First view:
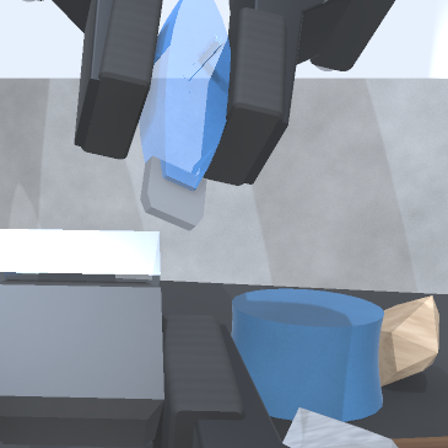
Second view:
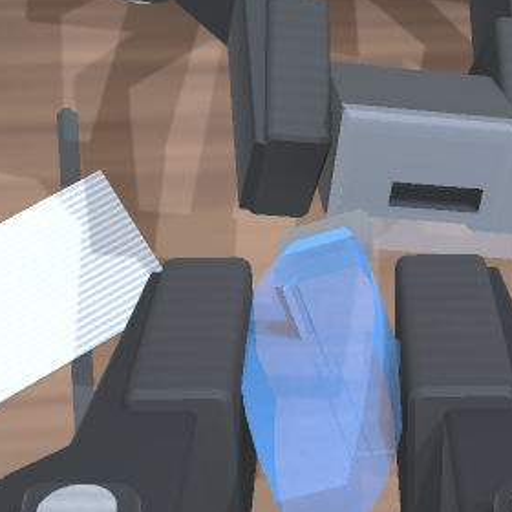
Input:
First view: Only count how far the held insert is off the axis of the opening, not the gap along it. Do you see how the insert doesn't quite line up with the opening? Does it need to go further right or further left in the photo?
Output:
It needs to go further left.
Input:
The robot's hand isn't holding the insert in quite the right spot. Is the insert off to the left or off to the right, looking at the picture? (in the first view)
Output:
It's off to the right.
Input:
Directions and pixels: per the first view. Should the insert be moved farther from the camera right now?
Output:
No
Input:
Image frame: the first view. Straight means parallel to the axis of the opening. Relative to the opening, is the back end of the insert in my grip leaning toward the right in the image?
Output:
Yes
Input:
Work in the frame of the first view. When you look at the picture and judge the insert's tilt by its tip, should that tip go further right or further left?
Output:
The tip should go further right.
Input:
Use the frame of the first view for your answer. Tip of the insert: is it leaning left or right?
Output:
Left.
